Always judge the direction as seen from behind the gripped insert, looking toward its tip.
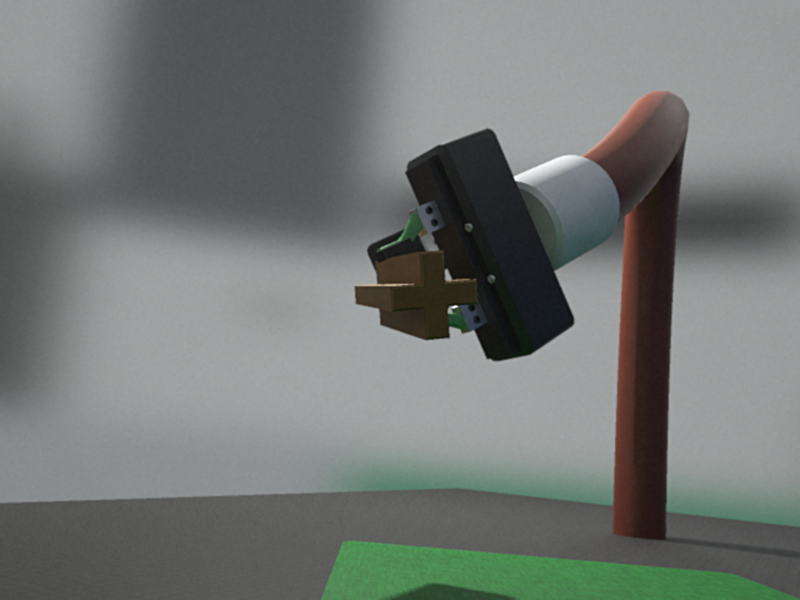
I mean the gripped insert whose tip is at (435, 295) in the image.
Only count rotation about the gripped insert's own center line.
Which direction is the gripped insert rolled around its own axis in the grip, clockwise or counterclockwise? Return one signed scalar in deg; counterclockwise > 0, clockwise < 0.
19.5
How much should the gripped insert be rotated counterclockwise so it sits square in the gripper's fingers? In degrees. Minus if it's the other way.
-19.5
